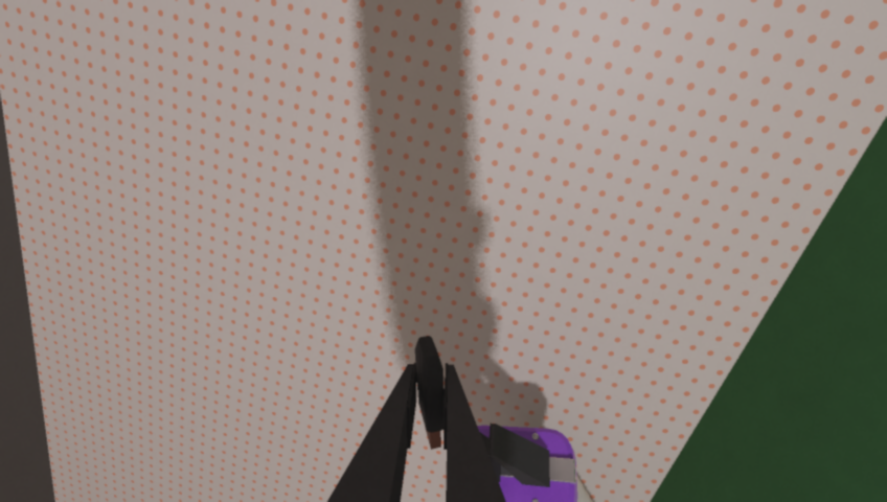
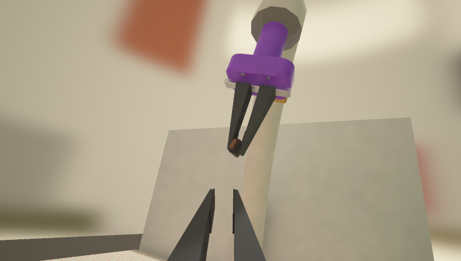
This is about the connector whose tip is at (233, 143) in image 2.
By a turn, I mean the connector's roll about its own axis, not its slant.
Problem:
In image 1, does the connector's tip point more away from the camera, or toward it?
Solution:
away

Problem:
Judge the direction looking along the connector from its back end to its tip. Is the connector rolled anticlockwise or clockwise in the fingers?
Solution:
anticlockwise
